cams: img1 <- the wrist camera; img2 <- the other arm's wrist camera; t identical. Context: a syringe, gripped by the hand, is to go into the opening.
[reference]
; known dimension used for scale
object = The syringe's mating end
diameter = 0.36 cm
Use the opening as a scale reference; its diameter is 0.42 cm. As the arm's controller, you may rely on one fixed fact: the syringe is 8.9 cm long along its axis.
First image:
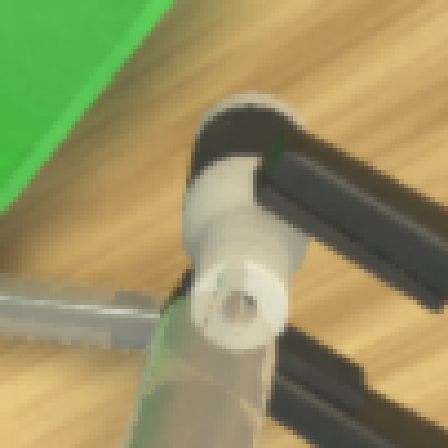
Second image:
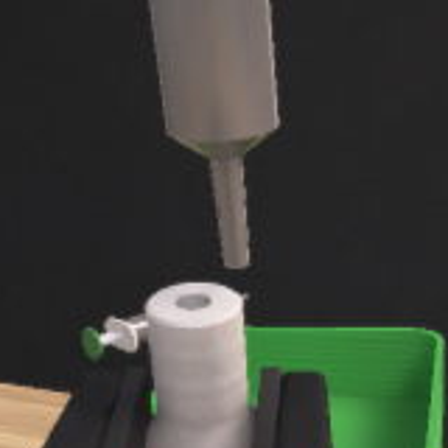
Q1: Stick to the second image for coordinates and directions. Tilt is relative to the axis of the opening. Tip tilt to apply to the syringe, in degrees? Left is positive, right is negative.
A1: +1.9°
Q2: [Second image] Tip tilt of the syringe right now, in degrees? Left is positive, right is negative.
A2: -1.9°
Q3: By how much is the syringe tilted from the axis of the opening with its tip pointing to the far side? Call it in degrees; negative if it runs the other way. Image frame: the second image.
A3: -3.9
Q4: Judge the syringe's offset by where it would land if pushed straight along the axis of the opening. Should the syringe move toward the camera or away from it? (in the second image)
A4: toward
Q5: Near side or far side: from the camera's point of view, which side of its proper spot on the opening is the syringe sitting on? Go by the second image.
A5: Far side
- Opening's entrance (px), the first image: (239, 308)
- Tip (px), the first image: (235, 272)
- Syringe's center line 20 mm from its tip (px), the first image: (209, 369)
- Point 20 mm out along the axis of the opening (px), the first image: (230, 405)
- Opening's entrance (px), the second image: (193, 301)
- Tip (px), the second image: (236, 264)
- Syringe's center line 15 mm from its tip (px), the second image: (223, 132)
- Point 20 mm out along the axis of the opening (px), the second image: (176, 125)
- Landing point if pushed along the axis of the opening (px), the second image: (238, 288)
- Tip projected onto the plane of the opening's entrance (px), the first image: (236, 259)
